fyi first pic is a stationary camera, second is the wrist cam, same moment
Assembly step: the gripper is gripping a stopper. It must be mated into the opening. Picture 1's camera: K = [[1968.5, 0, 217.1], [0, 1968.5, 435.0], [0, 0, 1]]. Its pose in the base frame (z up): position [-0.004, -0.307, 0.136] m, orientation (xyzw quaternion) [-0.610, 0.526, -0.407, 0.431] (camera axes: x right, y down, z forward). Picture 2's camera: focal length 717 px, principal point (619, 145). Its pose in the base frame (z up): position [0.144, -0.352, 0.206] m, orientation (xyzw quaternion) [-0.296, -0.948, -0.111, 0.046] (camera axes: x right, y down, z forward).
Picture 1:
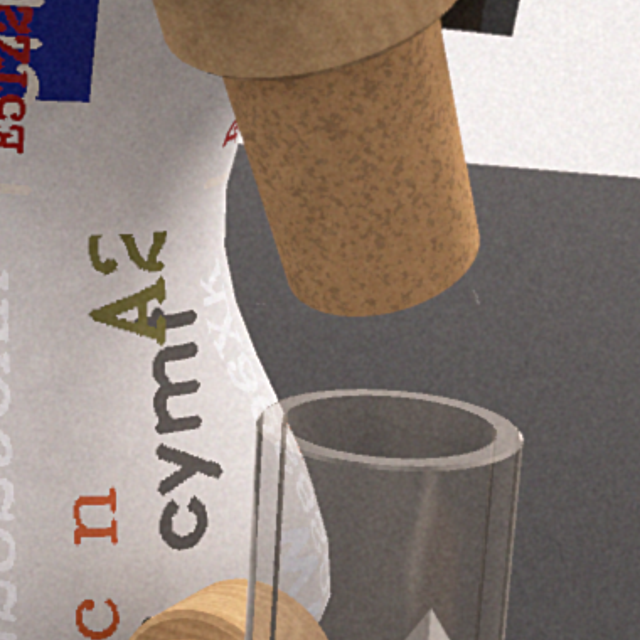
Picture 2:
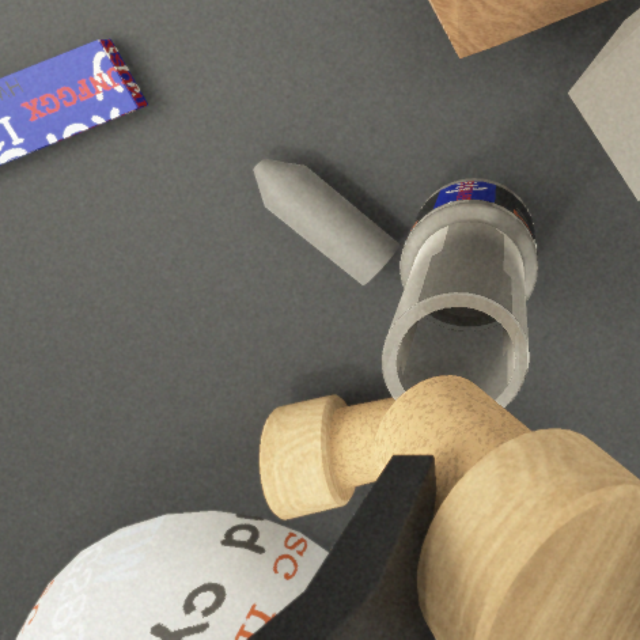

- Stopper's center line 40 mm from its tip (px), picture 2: (562, 581)
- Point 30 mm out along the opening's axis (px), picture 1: (410, 131)
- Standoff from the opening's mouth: 16.6 mm
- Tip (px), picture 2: (434, 433)
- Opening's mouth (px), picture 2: (456, 361)
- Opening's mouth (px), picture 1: (389, 425)
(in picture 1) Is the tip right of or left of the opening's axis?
Left
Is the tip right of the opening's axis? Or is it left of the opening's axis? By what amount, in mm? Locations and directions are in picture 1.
Left, 1.9 mm
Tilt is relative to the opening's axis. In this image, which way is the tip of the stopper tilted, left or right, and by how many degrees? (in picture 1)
Right, 15 degrees
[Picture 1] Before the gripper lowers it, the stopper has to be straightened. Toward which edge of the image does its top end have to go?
Right
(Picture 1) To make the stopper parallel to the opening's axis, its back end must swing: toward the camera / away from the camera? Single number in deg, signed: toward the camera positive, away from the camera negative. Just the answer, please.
-24
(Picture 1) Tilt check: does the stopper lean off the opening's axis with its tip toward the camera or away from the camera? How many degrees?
Away, 24°
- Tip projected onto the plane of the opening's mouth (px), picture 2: (442, 383)
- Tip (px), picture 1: (382, 255)
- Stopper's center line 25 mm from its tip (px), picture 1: (328, 42)
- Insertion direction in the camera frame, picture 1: [-0.04, 0.95, 0.30]
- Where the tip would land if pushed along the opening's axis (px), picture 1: (371, 411)
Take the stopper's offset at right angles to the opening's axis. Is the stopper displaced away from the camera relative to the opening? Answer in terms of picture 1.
Yes
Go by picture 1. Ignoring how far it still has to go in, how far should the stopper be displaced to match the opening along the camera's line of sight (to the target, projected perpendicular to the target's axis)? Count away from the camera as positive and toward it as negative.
-4.6 mm
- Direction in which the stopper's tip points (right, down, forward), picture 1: [0.25, 0.75, 0.62]
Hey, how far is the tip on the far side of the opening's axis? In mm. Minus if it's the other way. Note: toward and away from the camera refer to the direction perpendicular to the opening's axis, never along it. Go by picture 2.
+4.6
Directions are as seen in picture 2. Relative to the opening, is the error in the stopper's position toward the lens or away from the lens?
Away from the lens
